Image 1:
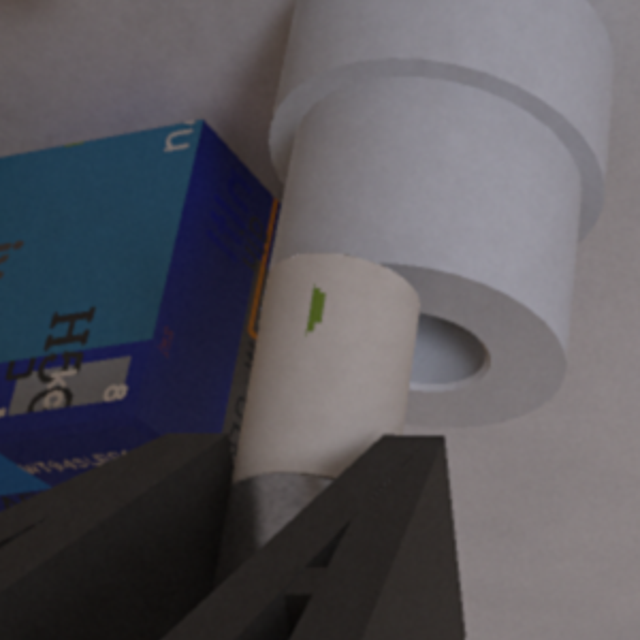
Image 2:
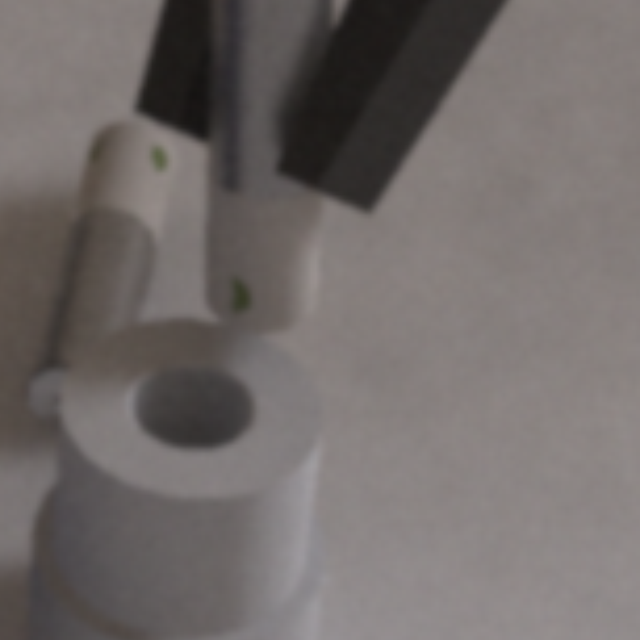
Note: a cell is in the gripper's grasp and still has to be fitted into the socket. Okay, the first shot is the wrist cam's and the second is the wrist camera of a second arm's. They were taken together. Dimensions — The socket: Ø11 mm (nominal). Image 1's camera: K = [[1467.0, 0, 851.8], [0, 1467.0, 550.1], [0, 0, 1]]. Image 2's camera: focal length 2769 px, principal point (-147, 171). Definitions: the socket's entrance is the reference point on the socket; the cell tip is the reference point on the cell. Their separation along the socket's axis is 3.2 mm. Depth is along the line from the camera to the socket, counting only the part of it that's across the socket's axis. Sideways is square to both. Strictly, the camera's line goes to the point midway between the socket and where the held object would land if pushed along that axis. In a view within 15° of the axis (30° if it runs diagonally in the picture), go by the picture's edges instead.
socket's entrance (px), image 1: (416, 352)
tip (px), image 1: (345, 288)
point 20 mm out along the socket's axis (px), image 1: (385, 575)
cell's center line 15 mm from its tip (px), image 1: (316, 477)
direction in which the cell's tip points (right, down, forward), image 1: [0.01, -0.93, 0.36]
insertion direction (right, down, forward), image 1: [-0.01, -0.90, 0.43]
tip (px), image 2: (259, 298)
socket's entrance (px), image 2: (191, 405)
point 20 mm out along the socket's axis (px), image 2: (207, 238)
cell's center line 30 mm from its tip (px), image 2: (270, 50)
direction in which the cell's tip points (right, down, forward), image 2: [0.06, 0.75, 0.66]
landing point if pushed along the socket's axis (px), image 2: (257, 323)
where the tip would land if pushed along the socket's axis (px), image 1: (351, 252)

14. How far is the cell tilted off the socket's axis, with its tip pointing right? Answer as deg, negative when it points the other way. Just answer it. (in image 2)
3

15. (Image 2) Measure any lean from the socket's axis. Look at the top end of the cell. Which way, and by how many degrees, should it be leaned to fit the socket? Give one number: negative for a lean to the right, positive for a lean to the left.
-3°

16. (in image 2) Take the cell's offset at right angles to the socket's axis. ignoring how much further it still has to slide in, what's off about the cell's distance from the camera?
it's too far

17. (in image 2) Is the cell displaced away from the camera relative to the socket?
Yes

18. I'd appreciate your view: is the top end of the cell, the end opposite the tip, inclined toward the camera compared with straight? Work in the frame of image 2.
Yes

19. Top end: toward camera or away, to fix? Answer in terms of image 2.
away

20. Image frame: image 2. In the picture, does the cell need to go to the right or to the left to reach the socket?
It needs to go to the left.
